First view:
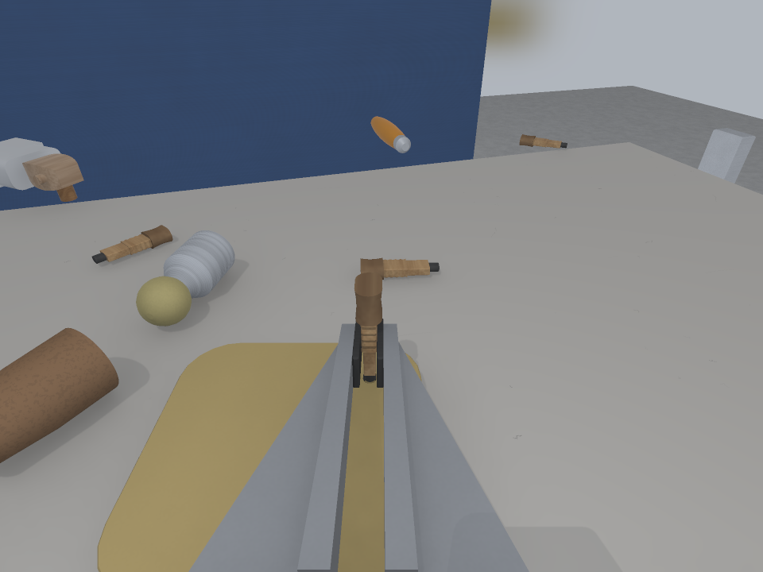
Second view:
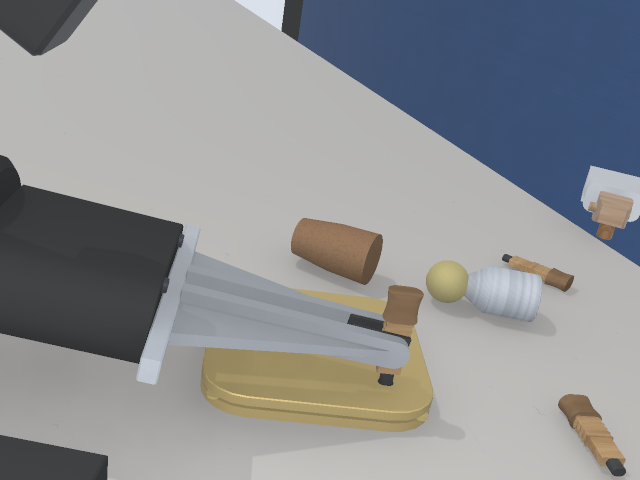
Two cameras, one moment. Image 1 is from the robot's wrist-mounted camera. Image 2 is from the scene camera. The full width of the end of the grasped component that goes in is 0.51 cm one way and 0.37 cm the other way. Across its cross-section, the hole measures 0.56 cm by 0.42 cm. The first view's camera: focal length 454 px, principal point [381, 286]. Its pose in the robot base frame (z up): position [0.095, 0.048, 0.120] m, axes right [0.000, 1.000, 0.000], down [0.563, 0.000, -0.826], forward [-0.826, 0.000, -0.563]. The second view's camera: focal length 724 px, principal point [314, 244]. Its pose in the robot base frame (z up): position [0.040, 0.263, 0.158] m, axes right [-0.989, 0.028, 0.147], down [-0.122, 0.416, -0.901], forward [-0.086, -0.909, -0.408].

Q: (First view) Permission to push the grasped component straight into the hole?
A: Yes. It's lined up and straight, so push it straight in.
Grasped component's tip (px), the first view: [370, 376]
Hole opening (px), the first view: [369, 376]
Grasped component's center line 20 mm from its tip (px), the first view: [369, 331]
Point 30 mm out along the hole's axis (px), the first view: [368, 305]
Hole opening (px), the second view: [385, 381]
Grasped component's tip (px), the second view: [385, 381]
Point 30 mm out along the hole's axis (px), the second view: [401, 311]
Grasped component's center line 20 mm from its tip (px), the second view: [396, 335]
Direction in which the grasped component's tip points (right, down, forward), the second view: [-0.15, 0.90, 0.41]
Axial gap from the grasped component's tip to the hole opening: 0.2 mm
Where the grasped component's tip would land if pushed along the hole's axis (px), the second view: [385, 382]
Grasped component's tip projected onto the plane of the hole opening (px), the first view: [370, 377]
